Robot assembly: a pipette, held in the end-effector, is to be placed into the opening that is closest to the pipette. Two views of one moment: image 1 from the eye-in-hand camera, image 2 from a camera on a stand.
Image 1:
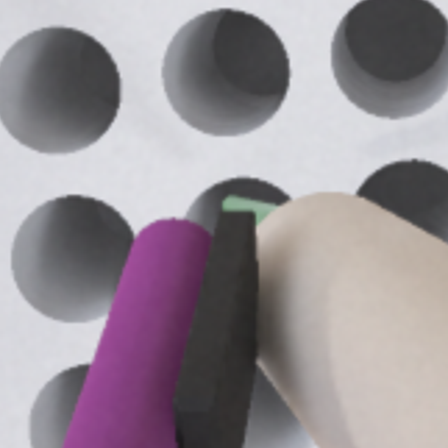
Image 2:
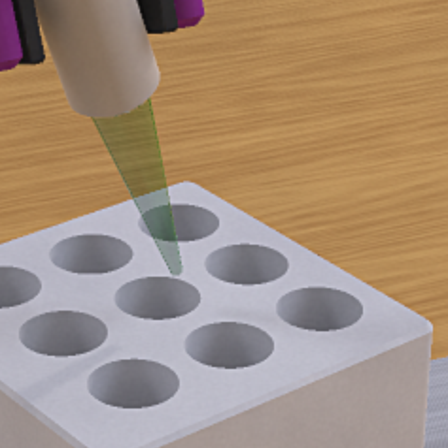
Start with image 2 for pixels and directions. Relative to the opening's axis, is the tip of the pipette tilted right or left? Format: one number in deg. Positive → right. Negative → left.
15
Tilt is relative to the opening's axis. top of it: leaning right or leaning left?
left
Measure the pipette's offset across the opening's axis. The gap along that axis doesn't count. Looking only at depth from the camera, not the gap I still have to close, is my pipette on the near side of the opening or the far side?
It's on the near side.
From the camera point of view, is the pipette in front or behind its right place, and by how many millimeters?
In front, 4.4 mm
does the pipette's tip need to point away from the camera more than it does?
no
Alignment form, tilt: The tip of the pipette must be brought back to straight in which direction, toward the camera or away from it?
The tip must be brought back 12° toward the camera.
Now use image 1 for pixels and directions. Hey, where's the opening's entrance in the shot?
(243, 241)
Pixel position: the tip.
(231, 205)
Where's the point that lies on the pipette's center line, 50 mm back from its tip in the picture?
(383, 338)
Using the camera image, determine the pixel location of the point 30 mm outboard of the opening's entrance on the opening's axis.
(196, 331)
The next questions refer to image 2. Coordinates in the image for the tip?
(176, 271)
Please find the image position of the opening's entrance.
(157, 297)
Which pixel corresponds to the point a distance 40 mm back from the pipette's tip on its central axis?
(106, 65)
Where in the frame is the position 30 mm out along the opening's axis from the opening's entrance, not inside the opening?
(156, 124)
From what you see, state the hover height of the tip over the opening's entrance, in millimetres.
7.2 mm
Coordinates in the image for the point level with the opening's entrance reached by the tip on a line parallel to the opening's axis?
(176, 311)
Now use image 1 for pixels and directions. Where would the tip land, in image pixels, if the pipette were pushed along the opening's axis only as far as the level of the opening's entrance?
(241, 190)
